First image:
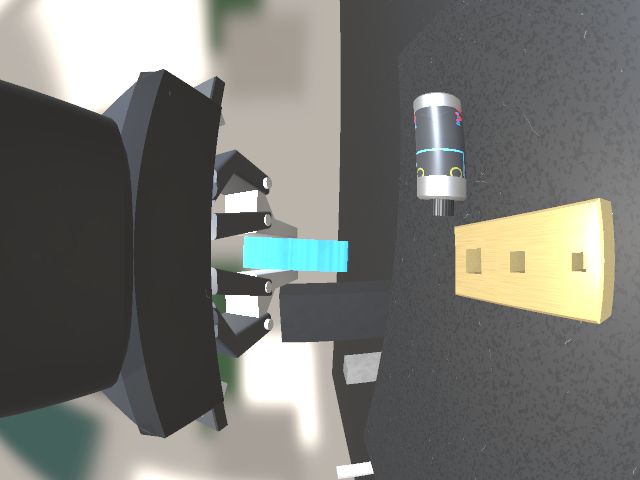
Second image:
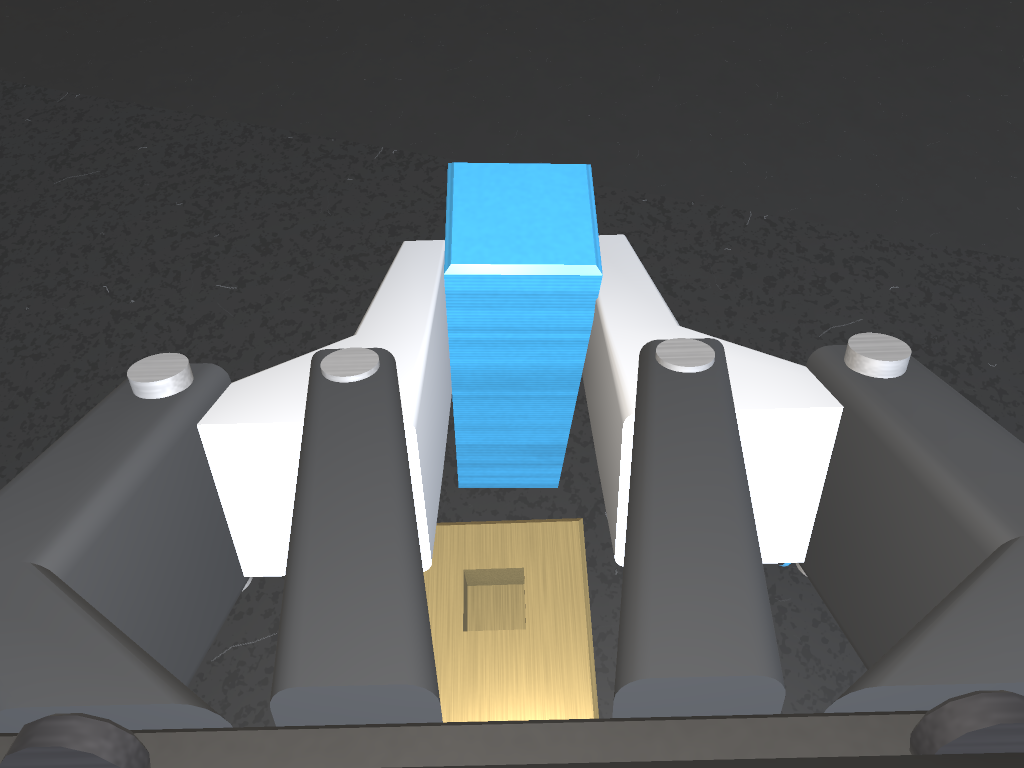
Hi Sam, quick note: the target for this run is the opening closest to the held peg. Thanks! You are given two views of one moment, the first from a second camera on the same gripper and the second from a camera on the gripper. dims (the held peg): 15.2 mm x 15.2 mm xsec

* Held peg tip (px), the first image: (345,256)
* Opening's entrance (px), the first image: (473,261)
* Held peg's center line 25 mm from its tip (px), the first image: (297,254)
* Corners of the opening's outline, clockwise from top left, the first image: (465,249), (481,248), (481,274), (466,273)
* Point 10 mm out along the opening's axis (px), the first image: (461,262)
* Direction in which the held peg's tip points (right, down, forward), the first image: [0.99, 0.05, 0.11]
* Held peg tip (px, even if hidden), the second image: (507,445)
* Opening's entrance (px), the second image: (494,598)
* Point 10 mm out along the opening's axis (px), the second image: (492,587)
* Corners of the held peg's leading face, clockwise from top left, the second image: (464,408), (548,408), (552,485), (463,485)
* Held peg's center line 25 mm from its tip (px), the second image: (512,359)
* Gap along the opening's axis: 84.8 mm
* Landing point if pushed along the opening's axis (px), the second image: (516,598)
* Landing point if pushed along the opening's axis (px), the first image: (473,252)
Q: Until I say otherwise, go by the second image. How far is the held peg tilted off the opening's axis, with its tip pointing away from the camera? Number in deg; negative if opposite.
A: +1
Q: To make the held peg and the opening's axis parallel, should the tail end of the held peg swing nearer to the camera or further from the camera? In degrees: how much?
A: 1 degree further
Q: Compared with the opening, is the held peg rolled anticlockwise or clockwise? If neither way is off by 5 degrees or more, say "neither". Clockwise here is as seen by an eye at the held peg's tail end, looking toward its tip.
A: neither
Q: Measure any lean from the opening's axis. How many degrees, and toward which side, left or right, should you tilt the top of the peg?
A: 3 degrees, left
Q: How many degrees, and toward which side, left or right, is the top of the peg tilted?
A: 3 degrees, right
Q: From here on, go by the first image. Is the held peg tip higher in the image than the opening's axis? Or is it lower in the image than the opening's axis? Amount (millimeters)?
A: 5.7 mm higher
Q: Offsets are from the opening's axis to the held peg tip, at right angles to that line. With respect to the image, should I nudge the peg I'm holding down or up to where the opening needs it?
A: down
